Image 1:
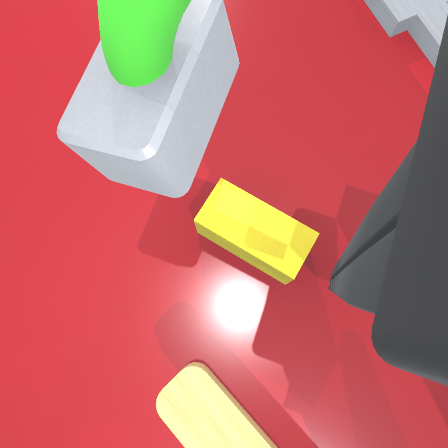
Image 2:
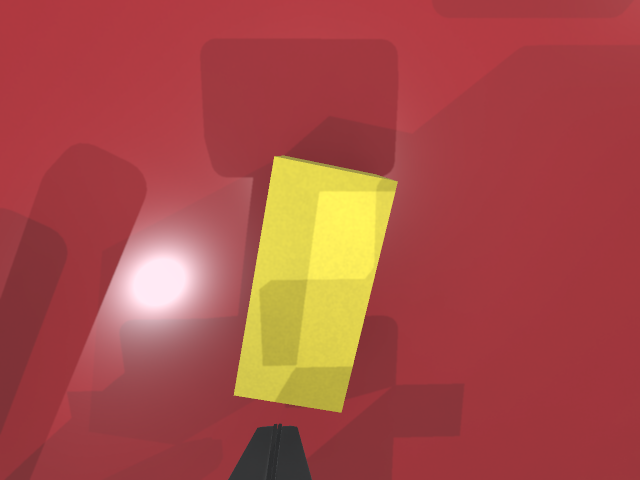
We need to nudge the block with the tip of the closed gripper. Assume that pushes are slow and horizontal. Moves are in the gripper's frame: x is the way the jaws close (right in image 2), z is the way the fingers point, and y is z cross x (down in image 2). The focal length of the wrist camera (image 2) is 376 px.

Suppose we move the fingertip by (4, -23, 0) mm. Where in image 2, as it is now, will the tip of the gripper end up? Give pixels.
(290, 360)

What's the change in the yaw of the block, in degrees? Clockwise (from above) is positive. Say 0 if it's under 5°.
0
